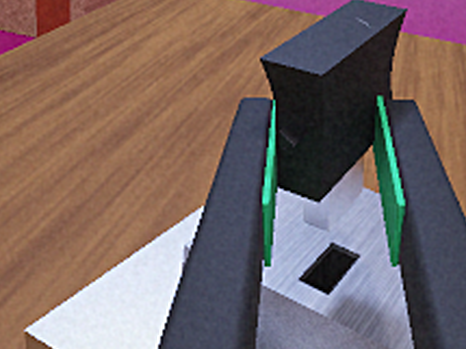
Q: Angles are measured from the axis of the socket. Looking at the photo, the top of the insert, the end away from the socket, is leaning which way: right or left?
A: left

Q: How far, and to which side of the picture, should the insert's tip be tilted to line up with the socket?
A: 7° to the left

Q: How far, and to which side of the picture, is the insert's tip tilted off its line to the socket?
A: 7° to the right

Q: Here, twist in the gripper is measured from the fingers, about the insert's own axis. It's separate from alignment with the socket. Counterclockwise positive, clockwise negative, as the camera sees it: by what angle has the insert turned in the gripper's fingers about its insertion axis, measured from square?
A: -30°

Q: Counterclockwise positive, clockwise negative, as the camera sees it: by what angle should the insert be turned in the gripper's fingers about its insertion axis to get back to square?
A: 30°

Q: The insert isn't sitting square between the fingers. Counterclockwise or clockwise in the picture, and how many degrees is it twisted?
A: Clockwise, 30°

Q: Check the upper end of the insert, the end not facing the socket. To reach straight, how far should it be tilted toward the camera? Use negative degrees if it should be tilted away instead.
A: -7°

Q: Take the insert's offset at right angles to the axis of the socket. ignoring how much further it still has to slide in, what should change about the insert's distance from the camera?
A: make it farther

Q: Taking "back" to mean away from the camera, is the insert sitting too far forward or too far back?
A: too far forward

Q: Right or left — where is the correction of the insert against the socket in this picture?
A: Right
